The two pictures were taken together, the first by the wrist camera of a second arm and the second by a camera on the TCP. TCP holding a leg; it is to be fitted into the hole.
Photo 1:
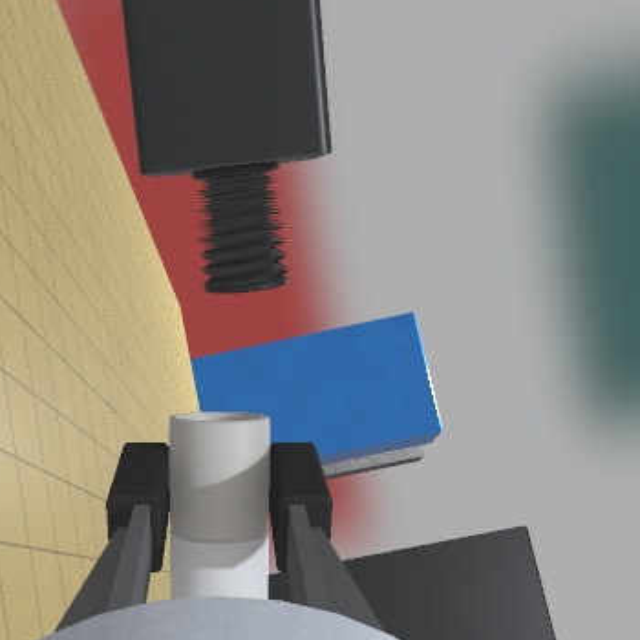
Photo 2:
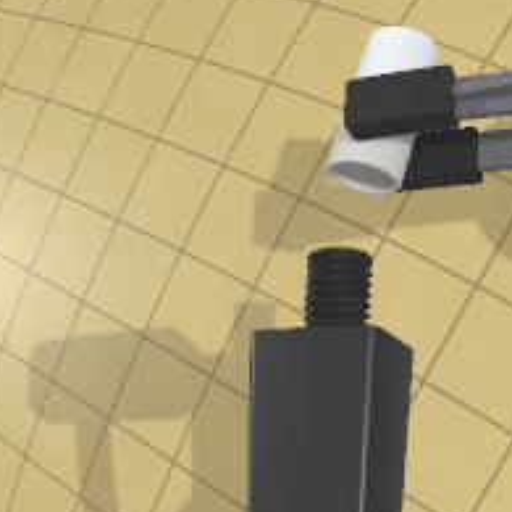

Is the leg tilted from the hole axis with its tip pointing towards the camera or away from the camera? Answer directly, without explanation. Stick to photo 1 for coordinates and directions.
Away
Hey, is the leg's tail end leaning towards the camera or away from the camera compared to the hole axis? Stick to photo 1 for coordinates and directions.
Towards
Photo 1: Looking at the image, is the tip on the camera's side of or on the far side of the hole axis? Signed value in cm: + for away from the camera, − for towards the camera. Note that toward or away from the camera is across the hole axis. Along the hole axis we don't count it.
-0.24
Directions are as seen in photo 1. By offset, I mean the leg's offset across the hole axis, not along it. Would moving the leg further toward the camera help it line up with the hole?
No
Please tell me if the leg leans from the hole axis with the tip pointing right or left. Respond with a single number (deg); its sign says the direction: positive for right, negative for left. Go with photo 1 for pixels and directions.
6
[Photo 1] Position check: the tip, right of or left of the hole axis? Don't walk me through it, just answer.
Right
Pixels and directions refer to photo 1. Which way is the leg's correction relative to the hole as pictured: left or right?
Left
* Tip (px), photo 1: (246, 287)
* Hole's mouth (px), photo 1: (219, 416)
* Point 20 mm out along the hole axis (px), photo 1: (219, 308)
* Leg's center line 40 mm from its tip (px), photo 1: (223, 40)
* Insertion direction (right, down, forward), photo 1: [0.00, 0.98, 0.17]
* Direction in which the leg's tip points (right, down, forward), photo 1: [0.11, 0.94, 0.34]
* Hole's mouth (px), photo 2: (363, 178)
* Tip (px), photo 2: (340, 256)
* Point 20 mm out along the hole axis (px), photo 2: (342, 249)
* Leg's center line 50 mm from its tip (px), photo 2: (329, 465)
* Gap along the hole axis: 2.37 cm
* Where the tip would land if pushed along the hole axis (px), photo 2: (365, 169)
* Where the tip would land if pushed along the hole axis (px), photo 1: (245, 417)
